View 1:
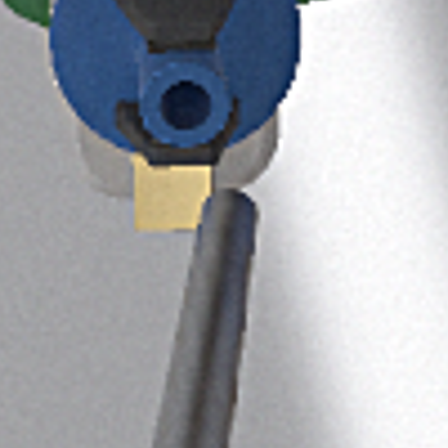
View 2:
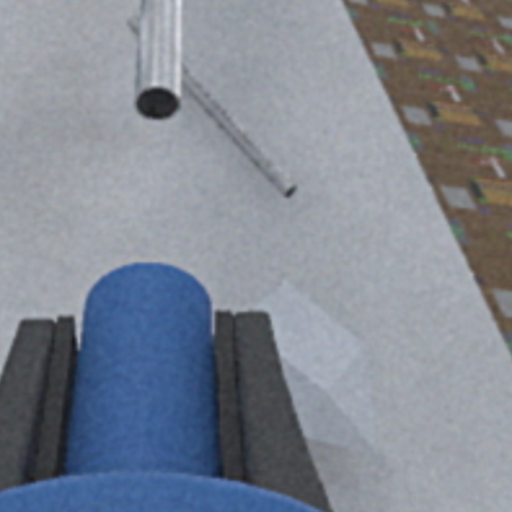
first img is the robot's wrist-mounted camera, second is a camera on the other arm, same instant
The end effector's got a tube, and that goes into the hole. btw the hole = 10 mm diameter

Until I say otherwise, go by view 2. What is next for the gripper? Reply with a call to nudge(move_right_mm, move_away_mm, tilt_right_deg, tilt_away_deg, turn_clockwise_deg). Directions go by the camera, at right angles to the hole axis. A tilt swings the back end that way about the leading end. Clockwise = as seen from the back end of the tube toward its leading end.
nudge(-0.4, -4.4, 0, 9, 0)
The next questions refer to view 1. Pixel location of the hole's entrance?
(185, 105)
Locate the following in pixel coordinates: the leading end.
(229, 215)
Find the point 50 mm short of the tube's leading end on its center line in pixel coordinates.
(201, 385)
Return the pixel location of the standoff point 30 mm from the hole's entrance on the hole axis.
(194, 166)
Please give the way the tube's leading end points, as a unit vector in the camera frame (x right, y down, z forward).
[0.13, -0.43, 0.89]
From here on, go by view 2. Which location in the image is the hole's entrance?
(148, 309)
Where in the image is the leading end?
(157, 103)
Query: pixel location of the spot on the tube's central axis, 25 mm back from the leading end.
(160, 19)
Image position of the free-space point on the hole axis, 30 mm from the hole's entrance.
(153, 156)
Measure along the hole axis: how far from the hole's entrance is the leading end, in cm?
5.0 cm
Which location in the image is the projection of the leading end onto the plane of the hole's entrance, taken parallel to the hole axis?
(150, 334)
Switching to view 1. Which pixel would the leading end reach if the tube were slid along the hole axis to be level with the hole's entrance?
(208, 105)
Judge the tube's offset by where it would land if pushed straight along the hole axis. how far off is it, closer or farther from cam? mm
farther, 1 mm
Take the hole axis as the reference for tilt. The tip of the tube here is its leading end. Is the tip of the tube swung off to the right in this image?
Yes.
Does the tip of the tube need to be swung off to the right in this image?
No.
